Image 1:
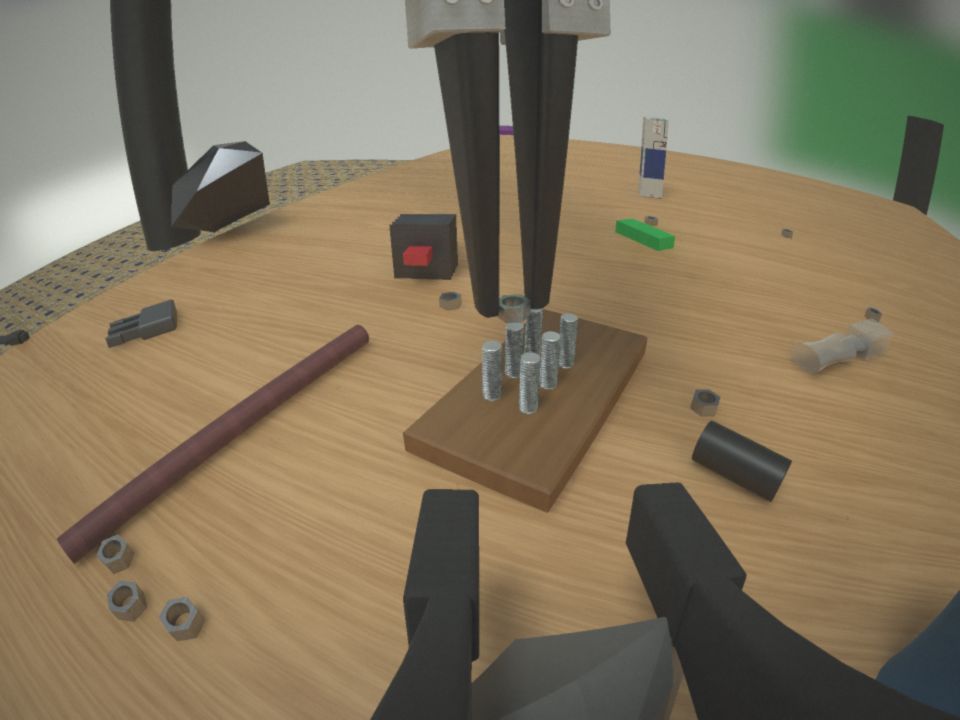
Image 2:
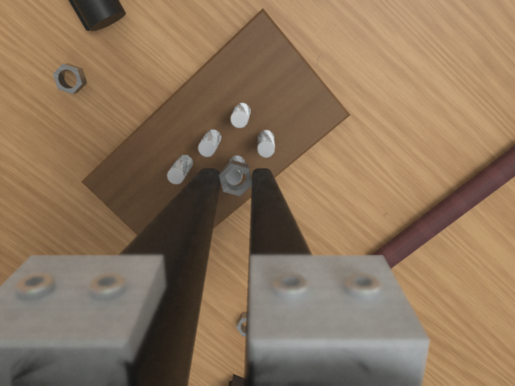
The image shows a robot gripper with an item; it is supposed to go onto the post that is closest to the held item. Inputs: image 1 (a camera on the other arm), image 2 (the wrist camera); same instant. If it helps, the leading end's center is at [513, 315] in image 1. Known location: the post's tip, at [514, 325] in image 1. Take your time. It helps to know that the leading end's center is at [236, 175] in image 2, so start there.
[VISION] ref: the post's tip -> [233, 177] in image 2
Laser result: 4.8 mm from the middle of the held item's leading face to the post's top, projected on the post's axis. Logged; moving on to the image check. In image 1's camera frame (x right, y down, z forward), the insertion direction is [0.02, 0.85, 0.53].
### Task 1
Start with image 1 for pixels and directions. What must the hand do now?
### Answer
Tilt the item's tail end 3° to the right, pivoting on its leading end. Shift the item 2.3 mm away from the viewer. Then slide it straight on.
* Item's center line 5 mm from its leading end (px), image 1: [512, 301]
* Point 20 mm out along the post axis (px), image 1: [515, 268]
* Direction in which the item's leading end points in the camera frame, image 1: [0.07, 0.84, 0.54]
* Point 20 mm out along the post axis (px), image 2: [228, 196]
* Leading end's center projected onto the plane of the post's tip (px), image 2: [237, 171]
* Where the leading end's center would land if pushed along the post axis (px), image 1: [513, 329]
